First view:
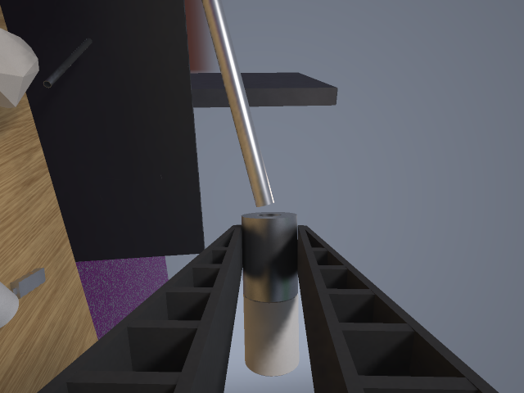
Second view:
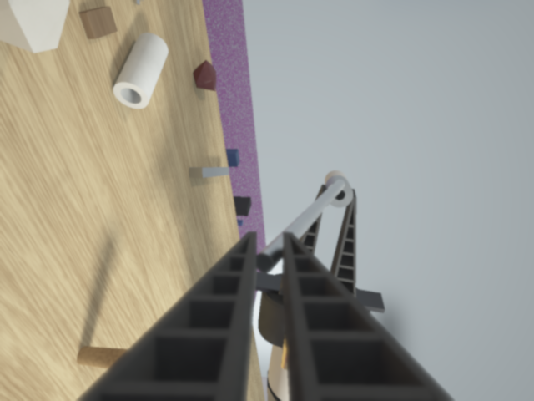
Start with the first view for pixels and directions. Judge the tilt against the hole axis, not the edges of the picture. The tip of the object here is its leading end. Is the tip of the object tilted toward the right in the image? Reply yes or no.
yes
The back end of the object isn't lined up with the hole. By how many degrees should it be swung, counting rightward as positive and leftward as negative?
+13°
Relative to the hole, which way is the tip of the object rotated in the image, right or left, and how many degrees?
Right, 13 degrees
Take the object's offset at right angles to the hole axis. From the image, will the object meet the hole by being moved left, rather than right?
No
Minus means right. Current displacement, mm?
1.5 mm
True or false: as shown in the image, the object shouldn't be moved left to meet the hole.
True
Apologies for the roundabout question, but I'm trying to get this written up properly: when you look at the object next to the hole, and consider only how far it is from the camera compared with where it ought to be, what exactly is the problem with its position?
It's too far from the camera
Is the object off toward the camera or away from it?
away
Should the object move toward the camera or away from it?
toward
